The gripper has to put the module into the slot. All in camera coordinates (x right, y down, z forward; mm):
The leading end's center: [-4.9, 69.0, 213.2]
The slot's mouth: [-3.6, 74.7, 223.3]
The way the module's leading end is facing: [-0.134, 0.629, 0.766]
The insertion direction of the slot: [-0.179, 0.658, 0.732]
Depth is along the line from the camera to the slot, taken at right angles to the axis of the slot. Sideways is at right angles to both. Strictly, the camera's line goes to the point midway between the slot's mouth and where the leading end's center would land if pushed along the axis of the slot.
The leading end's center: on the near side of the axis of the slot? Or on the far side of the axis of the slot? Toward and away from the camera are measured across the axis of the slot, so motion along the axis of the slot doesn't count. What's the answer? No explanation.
near side
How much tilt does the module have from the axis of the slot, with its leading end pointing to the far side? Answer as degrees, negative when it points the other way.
3
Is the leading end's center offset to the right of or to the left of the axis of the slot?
left
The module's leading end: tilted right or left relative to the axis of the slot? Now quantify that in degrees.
right, 2°
